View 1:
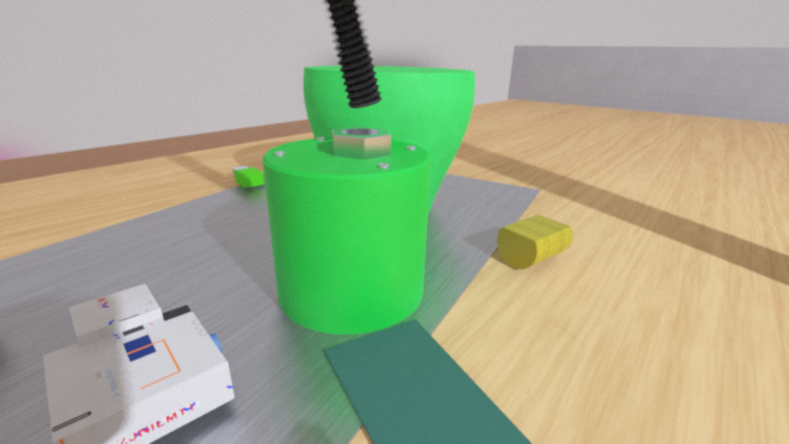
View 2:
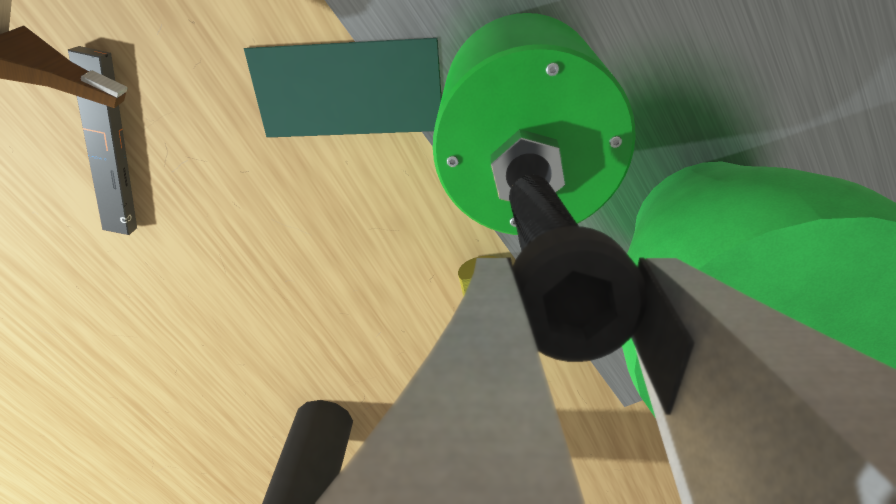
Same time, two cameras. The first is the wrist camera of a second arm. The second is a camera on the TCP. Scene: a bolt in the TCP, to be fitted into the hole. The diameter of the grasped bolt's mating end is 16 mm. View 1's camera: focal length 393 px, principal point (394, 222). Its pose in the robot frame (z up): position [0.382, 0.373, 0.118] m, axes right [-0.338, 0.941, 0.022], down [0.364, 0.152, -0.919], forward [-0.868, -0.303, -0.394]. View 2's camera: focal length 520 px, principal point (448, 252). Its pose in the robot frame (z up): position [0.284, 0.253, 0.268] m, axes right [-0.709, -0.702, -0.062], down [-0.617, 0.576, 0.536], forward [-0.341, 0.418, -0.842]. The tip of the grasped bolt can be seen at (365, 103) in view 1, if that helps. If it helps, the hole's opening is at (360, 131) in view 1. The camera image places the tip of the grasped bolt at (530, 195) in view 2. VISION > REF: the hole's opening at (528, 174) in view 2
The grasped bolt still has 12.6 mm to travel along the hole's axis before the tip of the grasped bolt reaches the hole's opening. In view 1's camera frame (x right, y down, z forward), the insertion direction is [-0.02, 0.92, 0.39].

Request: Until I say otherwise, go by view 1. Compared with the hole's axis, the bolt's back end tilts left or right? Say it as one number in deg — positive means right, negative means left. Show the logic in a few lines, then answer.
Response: Tip at (365, 103)
30 mm back along its center line: (348, 31)
If it were straight, that would be at (365, 30)
The difference has a component of 16.6 px left
At about 2.38 px/mm, that's 16.6 / 2.38 = 7.0 mm
Its back end leans asin(7.0 / 30) = 13° that way, so its tip points right
=> -13
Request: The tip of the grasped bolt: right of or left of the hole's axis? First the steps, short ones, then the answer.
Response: Tip at (365, 103), hole at (360, 131)
Gap along the axis ≈ 12.6 mm
Pushed straight in, it lands at (365, 131)
Its miss has a component of 5.0 px right
Scale that way ≈ 2.15 px/mm
Offset = 5.0 / 2.15 = 2.3 mm
=> right
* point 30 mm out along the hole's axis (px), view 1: (360, 62)
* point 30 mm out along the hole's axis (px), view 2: (534, 212)
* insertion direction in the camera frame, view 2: [0.06, -0.54, 0.84]
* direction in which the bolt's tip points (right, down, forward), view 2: [0.06, -0.31, 0.95]
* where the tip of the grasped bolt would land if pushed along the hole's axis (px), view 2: (528, 180)
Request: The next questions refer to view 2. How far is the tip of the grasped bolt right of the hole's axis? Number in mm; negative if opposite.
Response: -0.5
